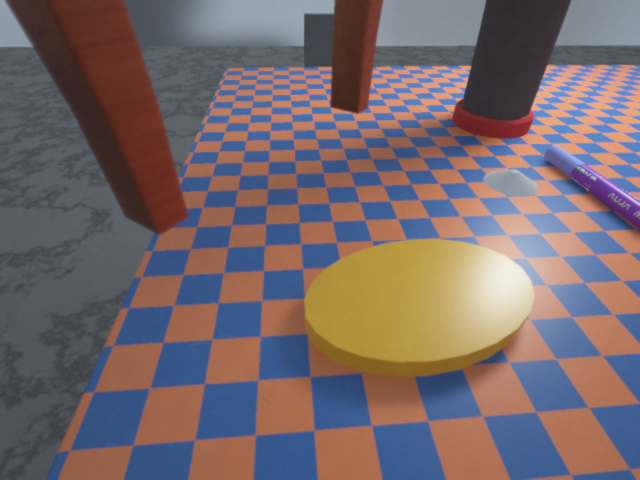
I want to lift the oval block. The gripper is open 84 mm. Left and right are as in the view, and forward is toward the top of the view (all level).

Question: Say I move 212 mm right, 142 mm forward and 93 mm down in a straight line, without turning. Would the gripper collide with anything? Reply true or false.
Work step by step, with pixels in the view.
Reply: Path of the gripper's tip: [277, 147] to [567, 183]
Height above the table: 117 mm to 24 mm
Nothing is in the way.
Answer: false
